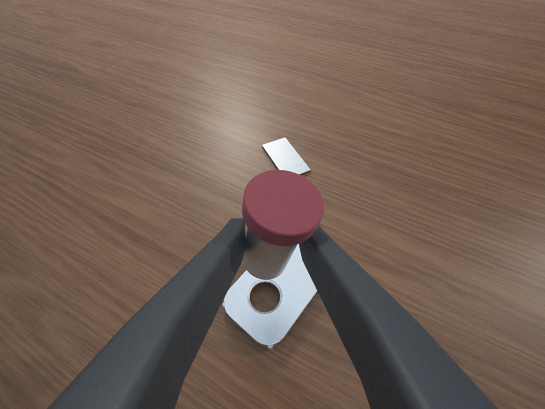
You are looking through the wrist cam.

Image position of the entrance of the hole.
(264, 295)

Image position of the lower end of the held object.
(264, 259)

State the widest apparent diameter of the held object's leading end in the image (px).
38 px

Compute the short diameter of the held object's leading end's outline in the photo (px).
35 px

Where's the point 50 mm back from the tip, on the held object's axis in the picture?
(280, 210)

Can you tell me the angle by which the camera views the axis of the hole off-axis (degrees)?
18 degrees

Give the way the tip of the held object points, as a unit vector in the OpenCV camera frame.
[-0.17, 0.59, 0.79]

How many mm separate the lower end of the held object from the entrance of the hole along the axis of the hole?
Can't tell exactly at this size: about 72 to 98 mm. A closer look would settle it.

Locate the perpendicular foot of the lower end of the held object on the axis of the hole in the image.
(261, 248)

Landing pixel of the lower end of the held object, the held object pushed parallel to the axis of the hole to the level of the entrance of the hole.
(266, 304)

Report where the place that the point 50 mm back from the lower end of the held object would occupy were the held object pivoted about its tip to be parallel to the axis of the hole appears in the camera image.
(261, 210)

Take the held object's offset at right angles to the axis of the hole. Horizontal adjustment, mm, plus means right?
-1 mm

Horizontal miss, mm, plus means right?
1 mm

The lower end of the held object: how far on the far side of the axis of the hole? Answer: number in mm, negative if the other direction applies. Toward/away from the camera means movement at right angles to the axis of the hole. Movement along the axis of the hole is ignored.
-7

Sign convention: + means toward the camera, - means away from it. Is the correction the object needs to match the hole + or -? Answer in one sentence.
The correction is -.

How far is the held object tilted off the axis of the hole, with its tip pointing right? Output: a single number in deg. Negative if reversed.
-10
